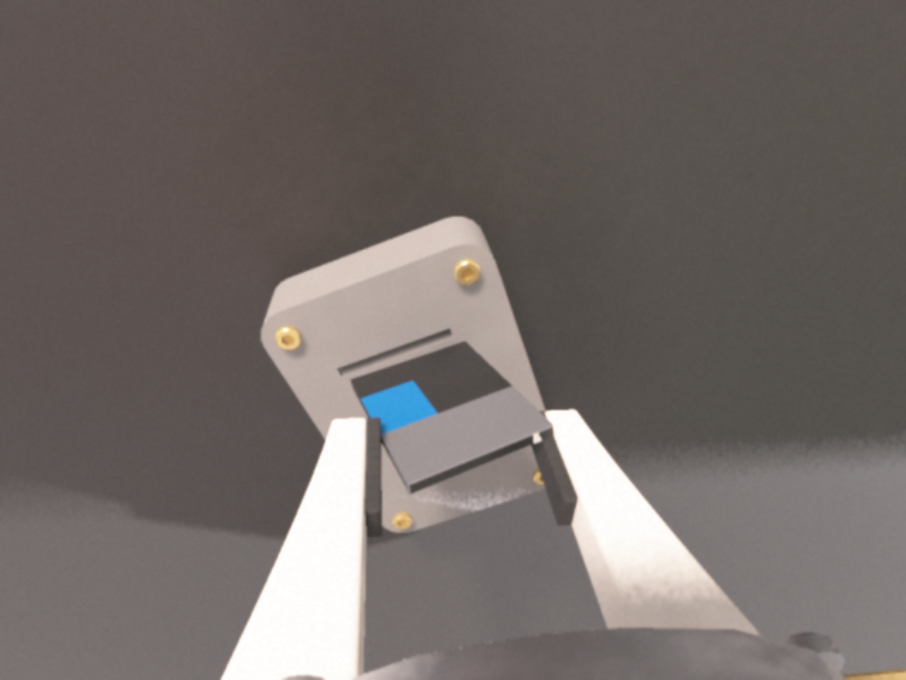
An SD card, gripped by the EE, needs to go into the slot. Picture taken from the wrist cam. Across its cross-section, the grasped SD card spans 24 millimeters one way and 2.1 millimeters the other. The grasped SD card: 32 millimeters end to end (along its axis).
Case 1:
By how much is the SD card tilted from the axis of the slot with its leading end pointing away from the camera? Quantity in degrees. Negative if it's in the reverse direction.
7
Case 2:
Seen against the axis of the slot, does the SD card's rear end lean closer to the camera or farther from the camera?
Closer
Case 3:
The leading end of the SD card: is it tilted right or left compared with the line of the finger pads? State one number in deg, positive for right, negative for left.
-17
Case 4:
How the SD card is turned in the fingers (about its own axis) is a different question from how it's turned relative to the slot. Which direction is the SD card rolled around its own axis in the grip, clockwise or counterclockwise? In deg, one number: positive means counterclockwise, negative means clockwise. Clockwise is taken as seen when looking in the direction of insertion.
10
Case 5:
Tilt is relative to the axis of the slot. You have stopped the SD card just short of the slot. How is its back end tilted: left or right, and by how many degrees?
Right, 17°
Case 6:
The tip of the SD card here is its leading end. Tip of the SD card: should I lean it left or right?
Right.
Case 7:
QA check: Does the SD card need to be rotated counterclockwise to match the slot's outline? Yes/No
Yes
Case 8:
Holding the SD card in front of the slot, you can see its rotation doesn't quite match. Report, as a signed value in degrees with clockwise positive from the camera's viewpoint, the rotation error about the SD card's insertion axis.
+13 degrees
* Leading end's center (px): [410, 363]
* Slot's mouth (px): [395, 353]
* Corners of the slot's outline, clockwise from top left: [336, 368], [449, 328], [453, 337], [342, 377]
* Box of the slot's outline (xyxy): [336, 328, 453, 377]
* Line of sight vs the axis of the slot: 34°
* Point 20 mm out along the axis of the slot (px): [398, 419]
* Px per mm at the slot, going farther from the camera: 4.1
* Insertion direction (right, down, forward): [-0.10, -0.53, 0.84]
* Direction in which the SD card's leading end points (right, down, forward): [-0.39, -0.39, 0.84]
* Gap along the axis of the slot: 4.1 mm
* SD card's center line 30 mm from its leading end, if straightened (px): [419, 479]
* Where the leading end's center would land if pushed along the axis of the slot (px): [409, 351]
